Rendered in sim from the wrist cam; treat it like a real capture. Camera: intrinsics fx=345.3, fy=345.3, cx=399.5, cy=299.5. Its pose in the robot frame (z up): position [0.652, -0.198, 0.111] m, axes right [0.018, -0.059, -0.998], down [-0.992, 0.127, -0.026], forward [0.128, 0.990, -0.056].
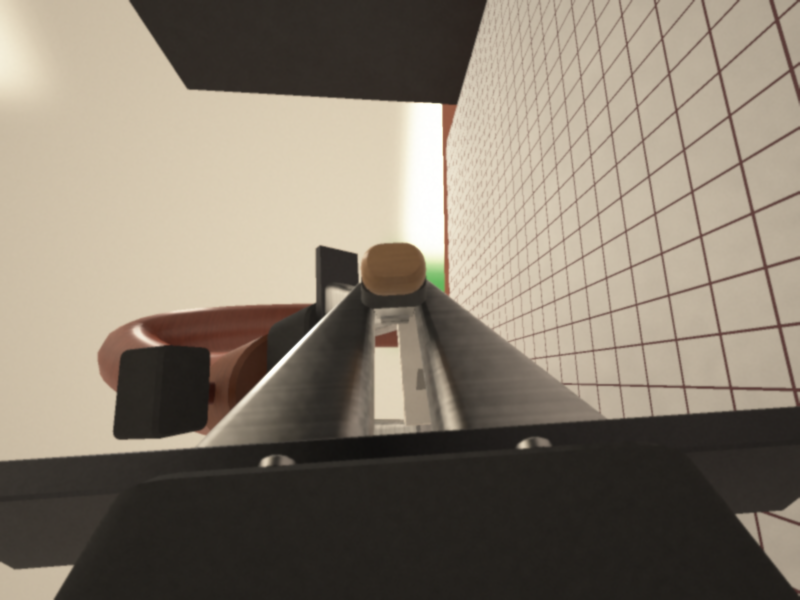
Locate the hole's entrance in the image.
[430, 378]
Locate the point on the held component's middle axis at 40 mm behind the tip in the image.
[393, 275]
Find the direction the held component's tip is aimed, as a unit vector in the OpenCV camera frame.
[-0.01, 0.26, 0.97]
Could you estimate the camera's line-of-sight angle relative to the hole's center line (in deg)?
6 degrees
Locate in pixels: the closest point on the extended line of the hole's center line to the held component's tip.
[431, 378]
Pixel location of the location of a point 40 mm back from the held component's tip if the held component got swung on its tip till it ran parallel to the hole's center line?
[393, 275]
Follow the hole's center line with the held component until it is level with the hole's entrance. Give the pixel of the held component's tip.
[394, 316]
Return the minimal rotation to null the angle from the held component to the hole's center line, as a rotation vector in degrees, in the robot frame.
[0, 0, 0]
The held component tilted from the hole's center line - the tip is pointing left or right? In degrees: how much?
0 degrees
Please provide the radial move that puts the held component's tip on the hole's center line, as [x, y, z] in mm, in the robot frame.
[-19.2, -3.1, -11.6]
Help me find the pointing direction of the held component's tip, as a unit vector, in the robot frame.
[-0.13, 0.99, -0.05]
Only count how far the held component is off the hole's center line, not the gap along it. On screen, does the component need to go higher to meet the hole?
No
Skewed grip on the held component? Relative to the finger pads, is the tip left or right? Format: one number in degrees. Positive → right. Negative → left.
0
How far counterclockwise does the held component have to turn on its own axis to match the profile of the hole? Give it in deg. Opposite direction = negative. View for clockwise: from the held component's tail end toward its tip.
1
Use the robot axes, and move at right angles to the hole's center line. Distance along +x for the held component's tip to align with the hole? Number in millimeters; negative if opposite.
-19.2
